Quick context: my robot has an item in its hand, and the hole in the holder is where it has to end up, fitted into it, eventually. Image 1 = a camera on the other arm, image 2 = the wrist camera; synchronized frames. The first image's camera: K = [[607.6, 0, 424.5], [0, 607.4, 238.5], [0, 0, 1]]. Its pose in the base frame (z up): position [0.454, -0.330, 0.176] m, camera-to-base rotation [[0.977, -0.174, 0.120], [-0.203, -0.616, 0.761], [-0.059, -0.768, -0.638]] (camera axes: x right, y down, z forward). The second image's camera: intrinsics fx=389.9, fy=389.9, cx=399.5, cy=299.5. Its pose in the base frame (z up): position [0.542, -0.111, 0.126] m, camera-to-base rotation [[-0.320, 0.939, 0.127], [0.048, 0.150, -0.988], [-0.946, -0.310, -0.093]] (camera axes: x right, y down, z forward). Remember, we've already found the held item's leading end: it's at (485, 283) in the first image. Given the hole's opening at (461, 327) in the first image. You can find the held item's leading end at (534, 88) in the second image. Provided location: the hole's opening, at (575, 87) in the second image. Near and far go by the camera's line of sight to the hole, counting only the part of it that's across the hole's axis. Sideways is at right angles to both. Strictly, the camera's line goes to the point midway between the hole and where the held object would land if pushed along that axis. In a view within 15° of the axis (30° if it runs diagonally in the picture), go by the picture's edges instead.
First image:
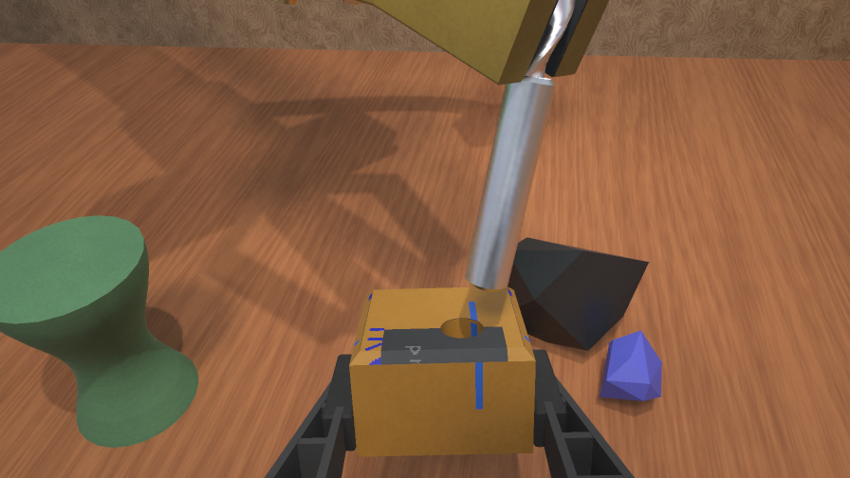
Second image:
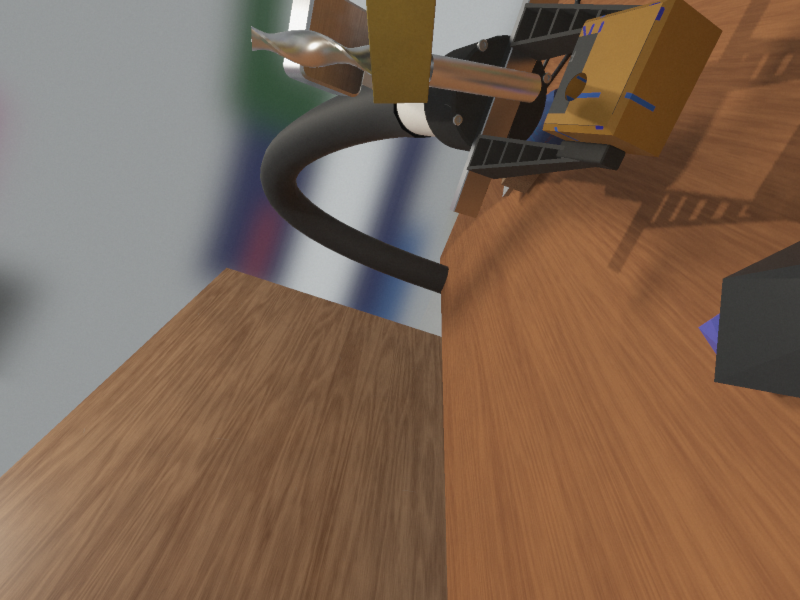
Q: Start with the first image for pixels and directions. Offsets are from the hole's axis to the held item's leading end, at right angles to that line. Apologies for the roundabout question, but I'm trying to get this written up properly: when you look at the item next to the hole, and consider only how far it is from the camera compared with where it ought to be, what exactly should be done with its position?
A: Move it farther from the camera
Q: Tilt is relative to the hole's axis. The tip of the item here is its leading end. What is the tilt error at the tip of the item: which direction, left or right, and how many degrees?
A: Left, 12°
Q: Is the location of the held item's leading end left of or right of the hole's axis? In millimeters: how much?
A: 4.8 mm right
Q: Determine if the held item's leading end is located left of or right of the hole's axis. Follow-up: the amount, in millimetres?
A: 4.8 mm right
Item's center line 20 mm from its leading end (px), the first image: (507, 185)
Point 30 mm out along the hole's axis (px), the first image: (459, 187)
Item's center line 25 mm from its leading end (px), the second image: (468, 77)
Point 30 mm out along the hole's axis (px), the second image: (504, 49)
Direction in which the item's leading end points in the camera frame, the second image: [0.94, -0.04, 0.34]
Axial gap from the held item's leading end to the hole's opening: 11.8 mm
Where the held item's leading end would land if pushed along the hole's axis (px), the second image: (560, 101)
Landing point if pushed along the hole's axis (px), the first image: (485, 337)
